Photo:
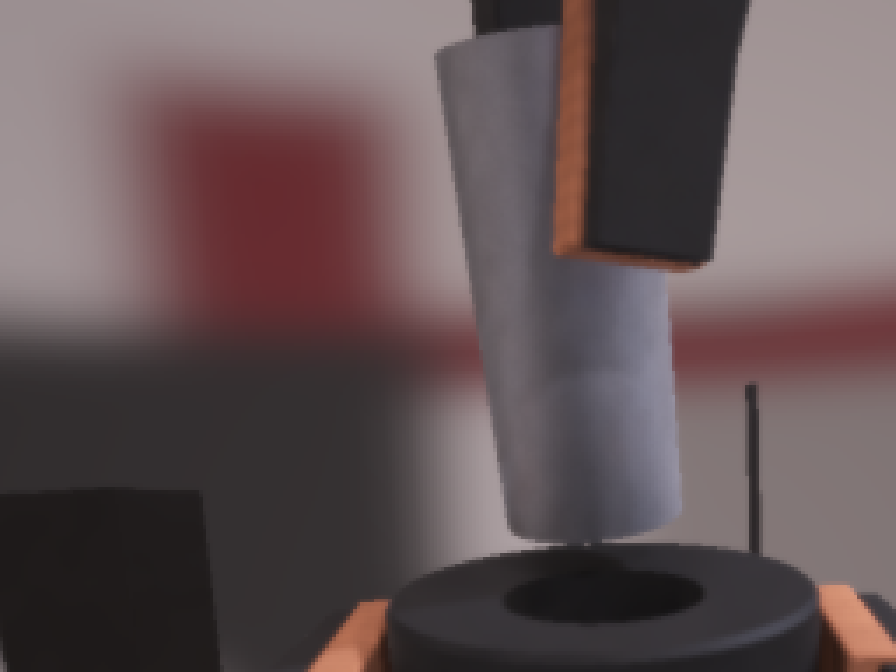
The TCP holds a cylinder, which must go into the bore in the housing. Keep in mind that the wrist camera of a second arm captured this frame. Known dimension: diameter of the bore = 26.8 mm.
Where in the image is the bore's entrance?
(604, 593)
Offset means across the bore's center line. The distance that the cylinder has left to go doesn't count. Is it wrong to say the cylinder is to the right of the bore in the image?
Yes
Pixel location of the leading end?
(594, 514)
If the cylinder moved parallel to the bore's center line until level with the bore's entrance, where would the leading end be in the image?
(596, 559)
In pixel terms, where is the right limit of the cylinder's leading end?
(681, 505)
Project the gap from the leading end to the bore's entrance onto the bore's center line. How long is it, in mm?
6.9 mm
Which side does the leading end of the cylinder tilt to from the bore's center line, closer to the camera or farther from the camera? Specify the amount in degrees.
6° farther
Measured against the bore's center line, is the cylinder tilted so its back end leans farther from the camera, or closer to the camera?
Closer
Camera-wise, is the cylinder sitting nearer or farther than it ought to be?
farther
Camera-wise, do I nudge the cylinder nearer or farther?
nearer
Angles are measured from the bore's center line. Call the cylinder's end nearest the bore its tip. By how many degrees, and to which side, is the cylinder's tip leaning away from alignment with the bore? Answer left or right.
4 degrees, right
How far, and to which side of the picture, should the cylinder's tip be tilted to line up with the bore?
4° to the left
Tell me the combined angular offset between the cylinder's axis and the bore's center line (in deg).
7
